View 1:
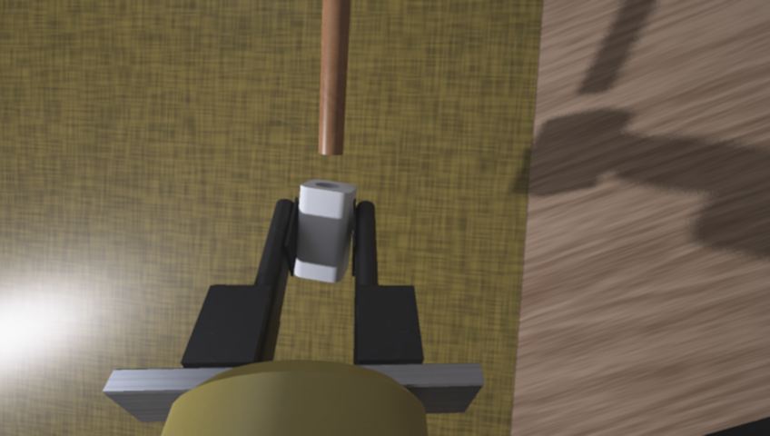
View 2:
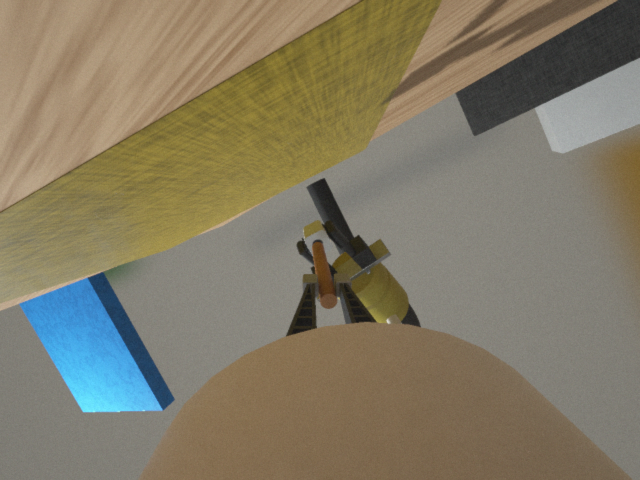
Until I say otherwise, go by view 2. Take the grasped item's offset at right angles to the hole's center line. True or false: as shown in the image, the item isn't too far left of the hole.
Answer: False
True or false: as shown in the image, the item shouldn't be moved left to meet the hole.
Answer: True
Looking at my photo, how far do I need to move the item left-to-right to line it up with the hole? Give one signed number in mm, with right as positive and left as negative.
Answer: +0.8 mm
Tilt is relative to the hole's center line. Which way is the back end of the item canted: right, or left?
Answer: It's canted left.
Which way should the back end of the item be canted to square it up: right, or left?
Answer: It should be canted right.
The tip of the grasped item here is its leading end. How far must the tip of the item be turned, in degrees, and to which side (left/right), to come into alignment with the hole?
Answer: 2 degrees, left
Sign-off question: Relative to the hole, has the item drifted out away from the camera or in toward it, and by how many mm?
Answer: In toward the camera, 2.1 mm
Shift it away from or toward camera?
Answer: Away
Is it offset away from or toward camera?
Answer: Toward
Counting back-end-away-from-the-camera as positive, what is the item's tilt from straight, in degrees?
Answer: 3 degrees
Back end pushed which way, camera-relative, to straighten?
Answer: Toward the camera.
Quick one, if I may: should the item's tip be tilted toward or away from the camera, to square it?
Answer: Away
